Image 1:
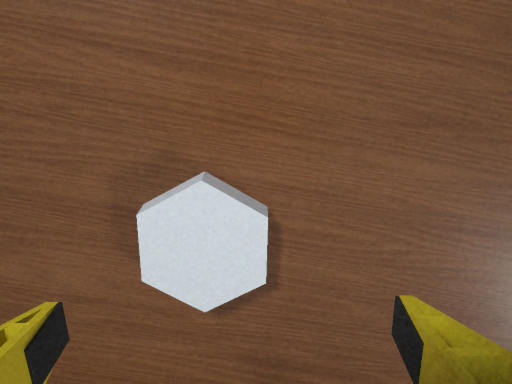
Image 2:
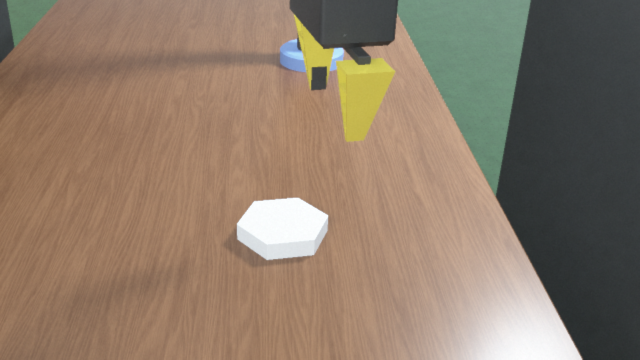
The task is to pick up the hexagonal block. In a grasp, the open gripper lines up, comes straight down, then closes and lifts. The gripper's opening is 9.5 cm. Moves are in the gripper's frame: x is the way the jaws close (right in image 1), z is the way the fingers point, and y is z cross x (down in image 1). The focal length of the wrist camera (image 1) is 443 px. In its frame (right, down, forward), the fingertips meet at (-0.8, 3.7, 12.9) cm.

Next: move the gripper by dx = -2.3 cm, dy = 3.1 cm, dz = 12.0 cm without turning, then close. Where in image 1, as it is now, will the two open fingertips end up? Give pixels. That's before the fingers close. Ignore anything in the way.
(119, 236) and (286, 233)

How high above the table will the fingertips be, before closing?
0.5 cm

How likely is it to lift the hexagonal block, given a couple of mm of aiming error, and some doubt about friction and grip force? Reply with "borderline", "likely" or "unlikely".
likely

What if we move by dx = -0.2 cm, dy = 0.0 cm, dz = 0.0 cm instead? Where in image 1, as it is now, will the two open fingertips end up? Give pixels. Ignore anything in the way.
(59, 320) and (385, 315)

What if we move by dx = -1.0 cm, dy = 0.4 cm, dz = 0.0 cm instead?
(36, 332) and (358, 326)
